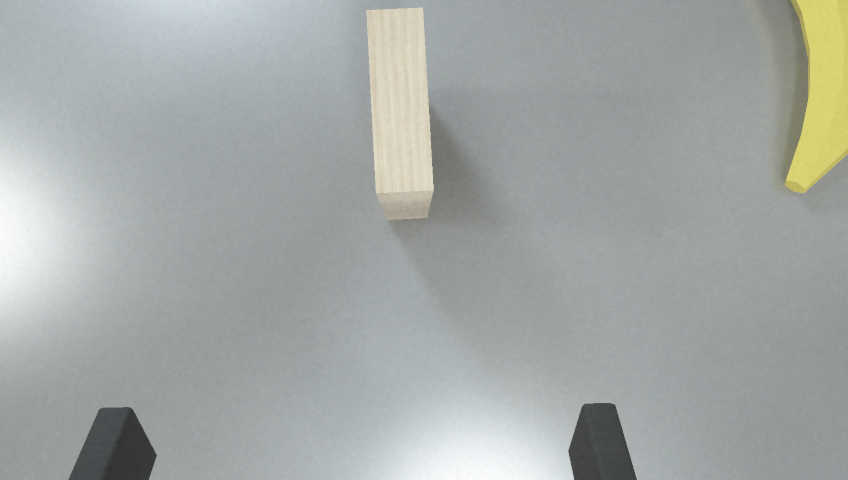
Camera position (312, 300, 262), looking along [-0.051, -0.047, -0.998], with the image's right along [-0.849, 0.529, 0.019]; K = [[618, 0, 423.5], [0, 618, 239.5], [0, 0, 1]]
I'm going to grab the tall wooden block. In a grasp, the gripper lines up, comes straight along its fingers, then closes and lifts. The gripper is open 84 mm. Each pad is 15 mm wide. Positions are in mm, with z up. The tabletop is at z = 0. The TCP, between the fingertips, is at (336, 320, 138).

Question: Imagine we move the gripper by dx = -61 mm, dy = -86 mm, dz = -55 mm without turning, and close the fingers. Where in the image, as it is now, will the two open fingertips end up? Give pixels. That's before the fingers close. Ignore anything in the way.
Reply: (257, 23) and (540, 24)

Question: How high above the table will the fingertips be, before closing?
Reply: 83 mm

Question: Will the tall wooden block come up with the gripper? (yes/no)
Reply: yes

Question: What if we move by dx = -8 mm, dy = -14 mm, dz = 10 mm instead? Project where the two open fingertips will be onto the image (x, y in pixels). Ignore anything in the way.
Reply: (118, 354) and (581, 351)

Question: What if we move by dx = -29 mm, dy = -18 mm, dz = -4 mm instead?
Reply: (233, 274) and (638, 272)

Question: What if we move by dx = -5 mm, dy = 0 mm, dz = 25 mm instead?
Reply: (107, 452) and (642, 446)

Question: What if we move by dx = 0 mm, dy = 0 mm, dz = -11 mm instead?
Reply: (168, 419) and (560, 415)

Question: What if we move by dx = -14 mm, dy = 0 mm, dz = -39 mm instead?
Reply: (259, 365) and (580, 362)

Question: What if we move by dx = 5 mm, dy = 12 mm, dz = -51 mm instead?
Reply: (232, 433) and (535, 431)
